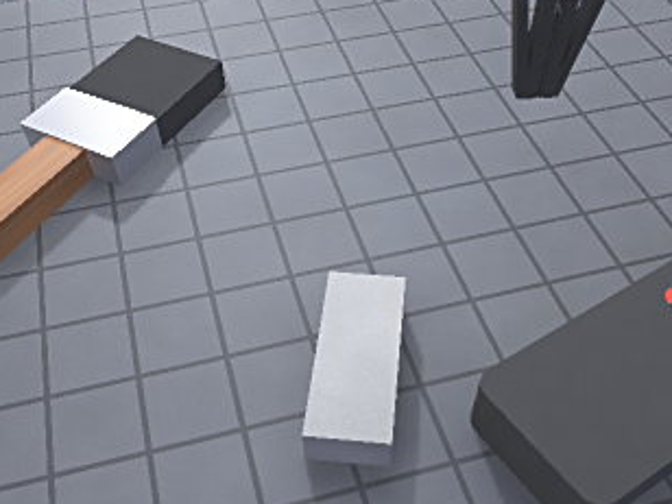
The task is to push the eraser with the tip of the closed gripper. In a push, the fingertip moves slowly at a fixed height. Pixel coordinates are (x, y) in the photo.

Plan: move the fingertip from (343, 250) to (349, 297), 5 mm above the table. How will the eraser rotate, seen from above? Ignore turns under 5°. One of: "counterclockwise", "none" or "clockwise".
none
